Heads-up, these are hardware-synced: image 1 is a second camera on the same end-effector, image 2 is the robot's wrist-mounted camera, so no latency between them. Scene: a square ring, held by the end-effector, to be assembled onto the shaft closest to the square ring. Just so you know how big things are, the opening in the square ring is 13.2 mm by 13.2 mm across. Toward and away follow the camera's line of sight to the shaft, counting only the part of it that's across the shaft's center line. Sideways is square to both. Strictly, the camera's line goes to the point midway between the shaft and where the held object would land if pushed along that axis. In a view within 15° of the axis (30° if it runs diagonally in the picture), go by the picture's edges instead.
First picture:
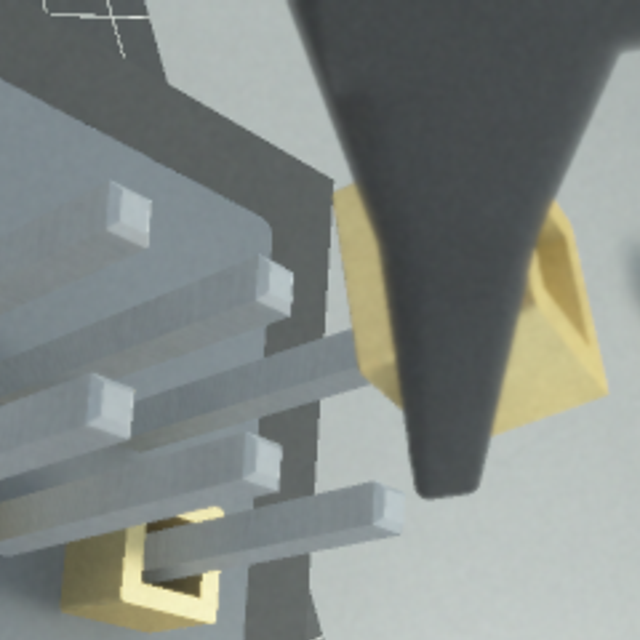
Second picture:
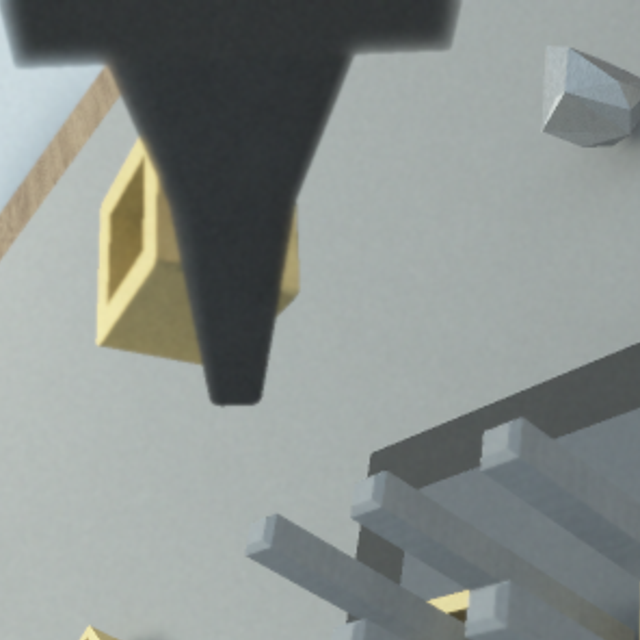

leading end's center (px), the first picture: (391, 326)
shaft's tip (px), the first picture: (116, 404)
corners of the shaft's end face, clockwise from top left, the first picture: (104, 382), (131, 393), (128, 425), (100, 415)
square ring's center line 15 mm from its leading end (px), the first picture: (530, 270)
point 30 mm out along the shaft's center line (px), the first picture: (287, 346)
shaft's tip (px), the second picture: (495, 440)
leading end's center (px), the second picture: (259, 261)
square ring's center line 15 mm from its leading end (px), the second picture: (145, 235)
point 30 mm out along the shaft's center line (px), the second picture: (344, 332)
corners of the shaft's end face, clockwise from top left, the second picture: (484, 432), (509, 422), (507, 448), (482, 457)
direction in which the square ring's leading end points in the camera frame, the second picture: [0.94, 0.13, 0.33]
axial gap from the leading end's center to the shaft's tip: 45.0 mm
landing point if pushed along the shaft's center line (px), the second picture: (496, 430)
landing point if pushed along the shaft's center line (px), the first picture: (115, 417)
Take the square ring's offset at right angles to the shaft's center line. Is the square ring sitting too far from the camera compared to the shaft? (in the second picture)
Yes
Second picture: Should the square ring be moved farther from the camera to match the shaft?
No
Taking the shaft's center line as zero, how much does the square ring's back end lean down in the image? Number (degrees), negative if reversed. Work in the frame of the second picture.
21
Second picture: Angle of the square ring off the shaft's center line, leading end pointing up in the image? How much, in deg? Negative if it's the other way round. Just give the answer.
21
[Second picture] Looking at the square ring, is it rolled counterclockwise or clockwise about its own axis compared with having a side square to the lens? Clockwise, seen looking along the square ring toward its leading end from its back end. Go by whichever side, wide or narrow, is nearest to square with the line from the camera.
counterclockwise
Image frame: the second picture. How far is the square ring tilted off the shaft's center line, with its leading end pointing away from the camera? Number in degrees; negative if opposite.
-2
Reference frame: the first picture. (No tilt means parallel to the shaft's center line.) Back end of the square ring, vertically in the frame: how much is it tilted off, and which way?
3°, up
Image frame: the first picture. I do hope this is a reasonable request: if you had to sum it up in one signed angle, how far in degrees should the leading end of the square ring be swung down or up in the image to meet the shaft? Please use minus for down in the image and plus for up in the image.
+3°
